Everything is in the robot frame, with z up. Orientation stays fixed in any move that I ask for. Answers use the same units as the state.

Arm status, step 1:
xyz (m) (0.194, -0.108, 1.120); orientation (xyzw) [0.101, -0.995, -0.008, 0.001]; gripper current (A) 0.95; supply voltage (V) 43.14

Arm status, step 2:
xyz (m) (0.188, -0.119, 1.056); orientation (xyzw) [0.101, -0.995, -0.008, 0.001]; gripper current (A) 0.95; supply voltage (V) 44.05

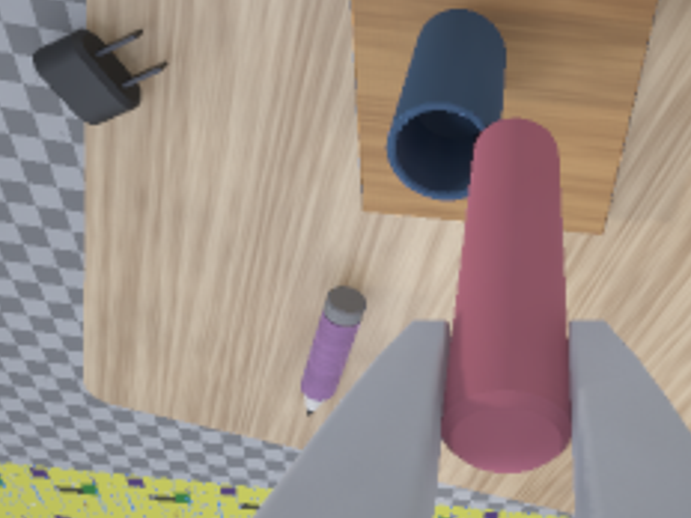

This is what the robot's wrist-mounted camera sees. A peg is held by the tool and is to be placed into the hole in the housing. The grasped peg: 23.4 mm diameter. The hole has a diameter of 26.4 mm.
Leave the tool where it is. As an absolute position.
(0.188, -0.119, 1.056)
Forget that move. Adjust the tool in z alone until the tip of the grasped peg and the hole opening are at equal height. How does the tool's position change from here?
(0.000, 0.000, -0.001)
